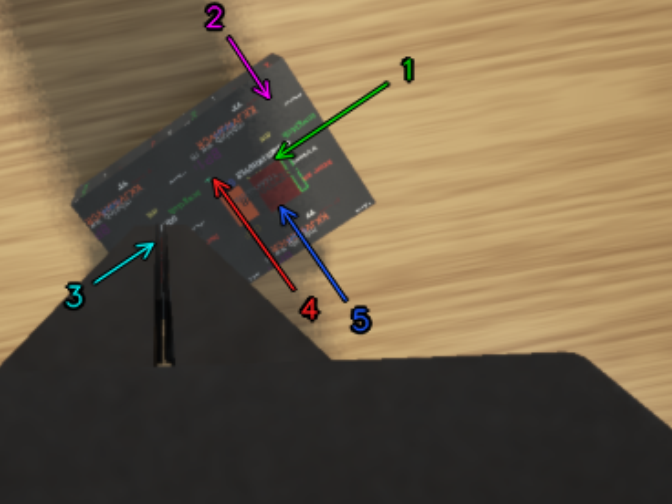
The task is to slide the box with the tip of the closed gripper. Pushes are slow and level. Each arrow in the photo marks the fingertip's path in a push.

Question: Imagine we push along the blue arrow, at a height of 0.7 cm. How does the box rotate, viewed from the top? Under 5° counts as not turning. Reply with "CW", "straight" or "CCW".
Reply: CCW
